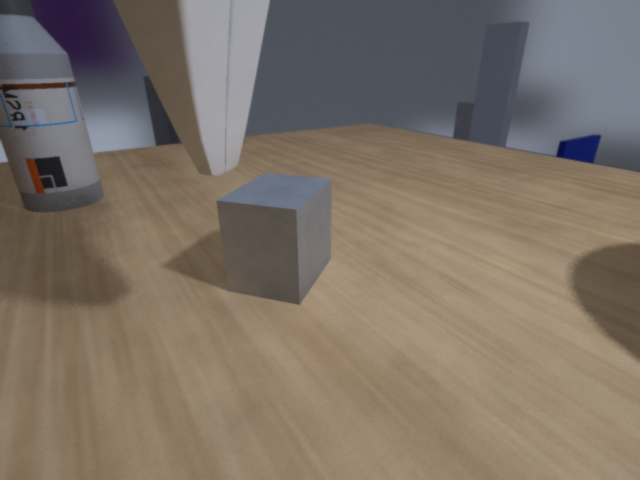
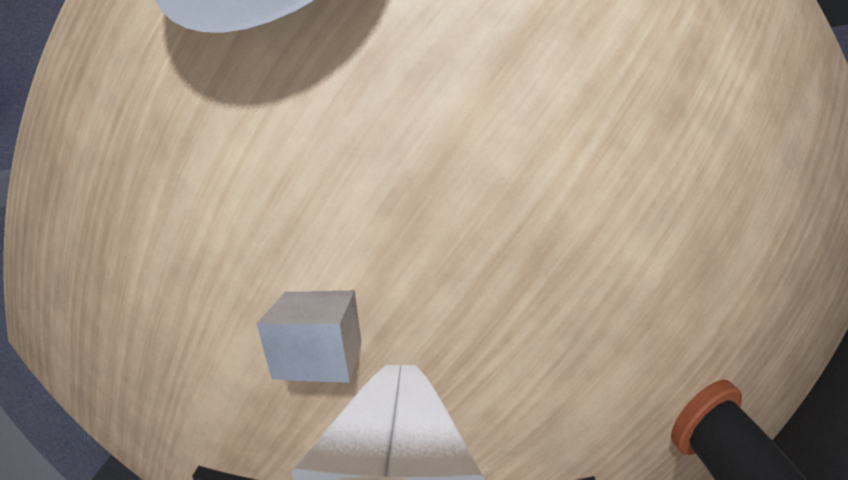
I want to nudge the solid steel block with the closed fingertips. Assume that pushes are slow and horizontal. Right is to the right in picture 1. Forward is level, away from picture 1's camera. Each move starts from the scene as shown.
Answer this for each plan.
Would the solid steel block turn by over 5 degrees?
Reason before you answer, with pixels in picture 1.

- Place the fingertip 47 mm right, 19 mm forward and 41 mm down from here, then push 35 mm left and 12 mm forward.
Center of mass: (281, 233)
Path: (357, 258) to (276, 246)
Looking along the push, its line passes 23 mm left of the center of mass.
Pushing on the left turns it clockwise.
Answer: Yes

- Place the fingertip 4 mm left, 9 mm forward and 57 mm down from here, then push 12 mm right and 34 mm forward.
Center of mass: (281, 233)
Path: (232, 303) to (271, 263)
The line of the push goes through the center of mass.
That leaves almost no lever to turn it.
Answer: No

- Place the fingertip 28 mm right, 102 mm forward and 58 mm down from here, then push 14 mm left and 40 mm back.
Center of mass: (281, 233)
Path: (314, 220) to (287, 249)
The line of the push goes through the center of mass.
That leaves almost no lever to turn it.
Answer: No

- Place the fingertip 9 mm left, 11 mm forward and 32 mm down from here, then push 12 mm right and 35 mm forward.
Center of mass: (281, 233)
Path: (212, 247) to (257, 214)
Looking along the push, its line passes 6 mm left of the center of mass.
Pushing on the left turns it clockwise.
Answer: Yes

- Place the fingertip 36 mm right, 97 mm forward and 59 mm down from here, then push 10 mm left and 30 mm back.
Center of mass: (281, 233)
Path: (327, 225) to (309, 246)
Looking along the push, its line passes 9 mm left of the center of mass.
Pushing on the left turns it clockwise.
Answer: Yes
